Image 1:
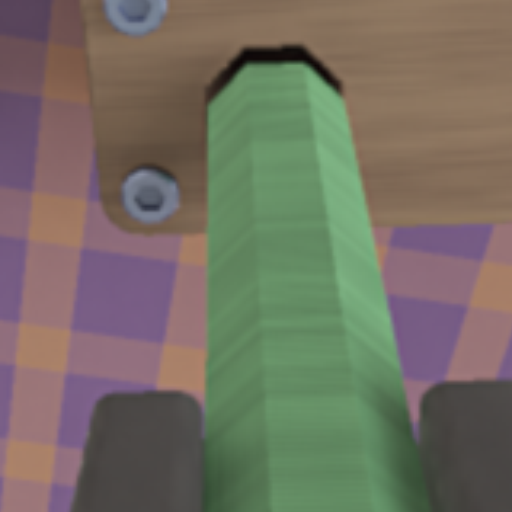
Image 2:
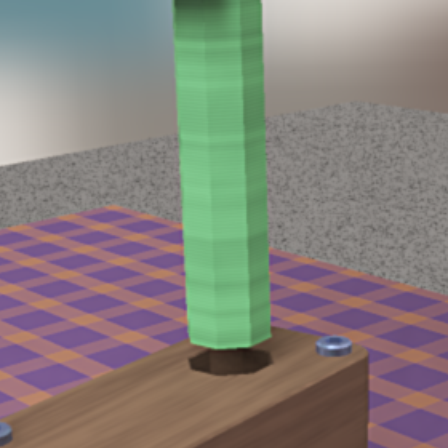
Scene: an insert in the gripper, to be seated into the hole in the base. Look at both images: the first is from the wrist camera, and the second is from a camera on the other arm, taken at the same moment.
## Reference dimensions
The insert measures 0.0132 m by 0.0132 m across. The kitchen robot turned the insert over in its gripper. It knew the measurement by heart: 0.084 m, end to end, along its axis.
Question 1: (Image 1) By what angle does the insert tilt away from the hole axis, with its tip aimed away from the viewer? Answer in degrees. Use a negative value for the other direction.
0
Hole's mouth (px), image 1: (274, 111)
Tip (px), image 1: (276, 129)
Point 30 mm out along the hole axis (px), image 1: (286, 249)
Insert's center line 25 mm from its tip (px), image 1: (287, 247)
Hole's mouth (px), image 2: (230, 360)
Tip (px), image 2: (229, 334)
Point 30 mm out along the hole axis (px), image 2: (224, 184)
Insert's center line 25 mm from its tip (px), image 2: (223, 187)
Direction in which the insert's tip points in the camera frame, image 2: [0.04, 0.94, 0.35]
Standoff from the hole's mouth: 4.6 mm
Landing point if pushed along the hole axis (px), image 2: (230, 360)
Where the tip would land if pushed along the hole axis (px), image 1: (274, 111)
